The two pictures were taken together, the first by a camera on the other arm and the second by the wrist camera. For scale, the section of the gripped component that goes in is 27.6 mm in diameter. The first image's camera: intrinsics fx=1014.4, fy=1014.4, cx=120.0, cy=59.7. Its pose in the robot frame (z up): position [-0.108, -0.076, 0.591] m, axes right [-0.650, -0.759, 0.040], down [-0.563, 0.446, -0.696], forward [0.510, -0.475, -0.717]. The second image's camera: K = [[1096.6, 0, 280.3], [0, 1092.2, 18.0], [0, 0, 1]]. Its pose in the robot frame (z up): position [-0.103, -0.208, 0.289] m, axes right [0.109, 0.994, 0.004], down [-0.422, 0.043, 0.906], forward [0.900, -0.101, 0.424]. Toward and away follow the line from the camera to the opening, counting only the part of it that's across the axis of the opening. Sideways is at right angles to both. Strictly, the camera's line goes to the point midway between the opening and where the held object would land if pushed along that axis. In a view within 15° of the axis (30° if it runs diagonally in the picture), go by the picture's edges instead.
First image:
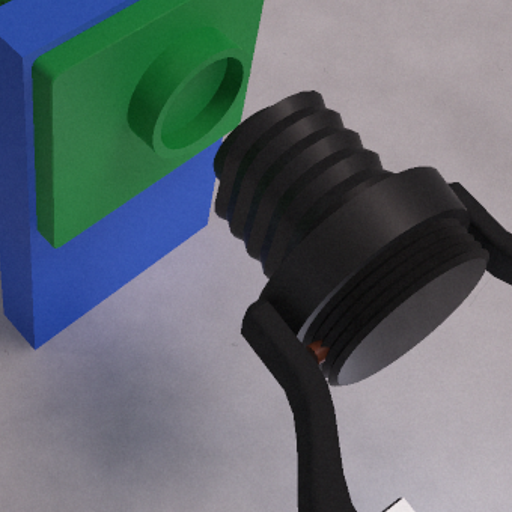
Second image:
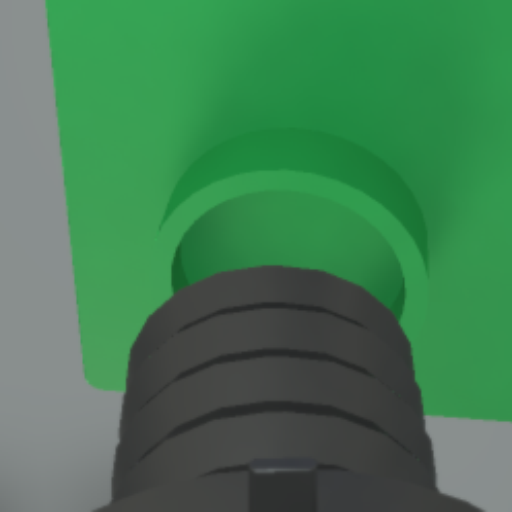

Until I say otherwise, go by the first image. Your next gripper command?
Tilt the gripped component's tail end 8.1° up in the image and 2.5° farther from the camera, pivoting on its leading end. Move the gripped component 1.7 mm farther from the camera. Then push it straight in.
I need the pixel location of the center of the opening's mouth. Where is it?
(203, 104)
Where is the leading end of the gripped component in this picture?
(253, 140)
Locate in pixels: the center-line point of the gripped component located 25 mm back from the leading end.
(313, 209)
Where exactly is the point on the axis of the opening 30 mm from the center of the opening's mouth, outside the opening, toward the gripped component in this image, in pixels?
(282, 171)
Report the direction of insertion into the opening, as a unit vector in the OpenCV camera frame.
[-0.65, -0.56, 0.51]
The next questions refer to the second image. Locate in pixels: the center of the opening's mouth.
(287, 288)
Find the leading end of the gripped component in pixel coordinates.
(269, 406)
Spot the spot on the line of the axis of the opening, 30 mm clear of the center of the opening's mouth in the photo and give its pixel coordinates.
(258, 466)
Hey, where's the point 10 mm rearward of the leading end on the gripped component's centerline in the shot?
(272, 470)
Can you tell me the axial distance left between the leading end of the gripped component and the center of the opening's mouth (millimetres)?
18.9
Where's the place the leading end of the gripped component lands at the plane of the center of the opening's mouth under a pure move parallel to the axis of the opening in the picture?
(286, 301)
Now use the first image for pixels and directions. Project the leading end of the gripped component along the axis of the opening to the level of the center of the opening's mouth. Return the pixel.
(204, 98)
